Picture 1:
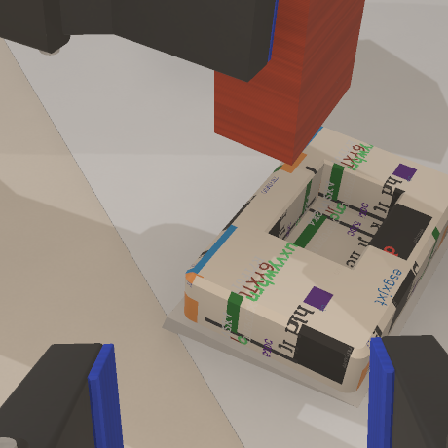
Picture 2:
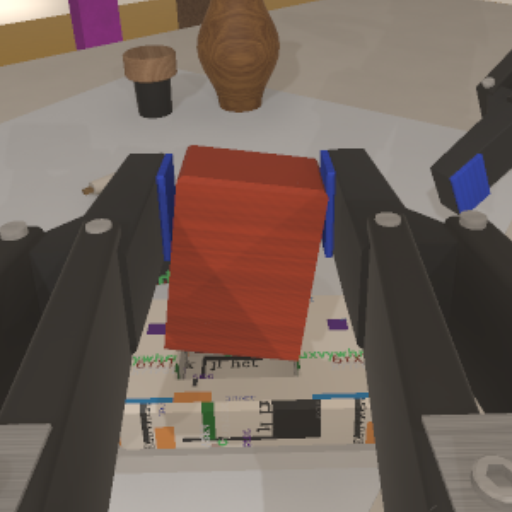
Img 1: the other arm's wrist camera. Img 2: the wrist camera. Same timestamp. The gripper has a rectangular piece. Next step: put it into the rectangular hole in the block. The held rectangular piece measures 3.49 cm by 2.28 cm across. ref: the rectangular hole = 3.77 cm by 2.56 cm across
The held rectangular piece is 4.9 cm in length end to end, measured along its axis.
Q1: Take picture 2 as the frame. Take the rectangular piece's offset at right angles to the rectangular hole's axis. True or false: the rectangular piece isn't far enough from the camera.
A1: True
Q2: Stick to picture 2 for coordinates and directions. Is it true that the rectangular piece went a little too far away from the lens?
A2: No
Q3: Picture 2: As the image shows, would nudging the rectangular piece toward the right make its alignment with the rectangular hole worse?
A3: No
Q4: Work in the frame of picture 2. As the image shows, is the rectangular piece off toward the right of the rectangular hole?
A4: No
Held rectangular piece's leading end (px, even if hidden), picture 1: (283, 112)
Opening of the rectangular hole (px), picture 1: (337, 210)
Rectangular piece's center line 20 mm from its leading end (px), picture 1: (289, 49)
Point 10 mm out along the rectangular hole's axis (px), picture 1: (343, 183)
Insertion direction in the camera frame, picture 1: [-0.09, 0.64, 0.77]
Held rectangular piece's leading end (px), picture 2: (232, 329)
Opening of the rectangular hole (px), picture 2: (238, 347)
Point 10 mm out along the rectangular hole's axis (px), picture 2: (236, 322)
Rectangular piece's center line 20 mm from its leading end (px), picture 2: (240, 268)
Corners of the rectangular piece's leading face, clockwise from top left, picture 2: (178, 301), (288, 312), (293, 360), (169, 349)
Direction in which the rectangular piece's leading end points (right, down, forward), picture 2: [-0.12, 0.93, 0.35]
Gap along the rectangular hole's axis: 24.3 mm
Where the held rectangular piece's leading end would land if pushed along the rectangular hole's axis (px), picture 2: (236, 396)
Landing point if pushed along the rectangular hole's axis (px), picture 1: (274, 183)
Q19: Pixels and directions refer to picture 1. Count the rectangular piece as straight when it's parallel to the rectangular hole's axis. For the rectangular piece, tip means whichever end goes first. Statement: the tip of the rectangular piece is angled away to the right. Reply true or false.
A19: true
